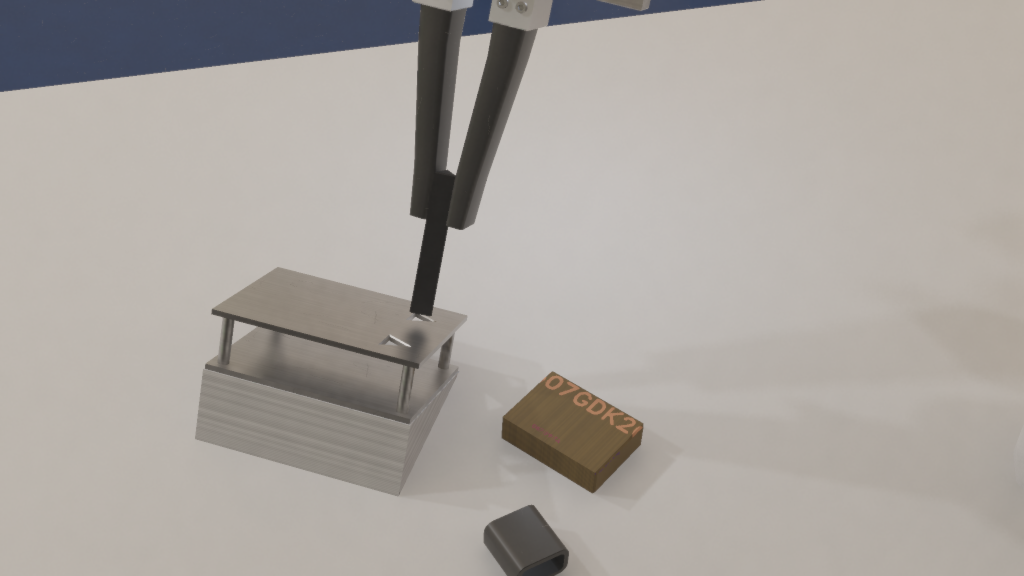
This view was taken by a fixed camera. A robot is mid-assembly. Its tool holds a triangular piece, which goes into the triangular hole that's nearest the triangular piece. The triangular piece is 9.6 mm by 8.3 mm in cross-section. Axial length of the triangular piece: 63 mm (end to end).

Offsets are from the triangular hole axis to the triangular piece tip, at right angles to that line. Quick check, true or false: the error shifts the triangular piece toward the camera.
True
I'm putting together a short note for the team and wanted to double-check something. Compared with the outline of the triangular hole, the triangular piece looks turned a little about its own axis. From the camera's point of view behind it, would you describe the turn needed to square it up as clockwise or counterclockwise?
Counterclockwise
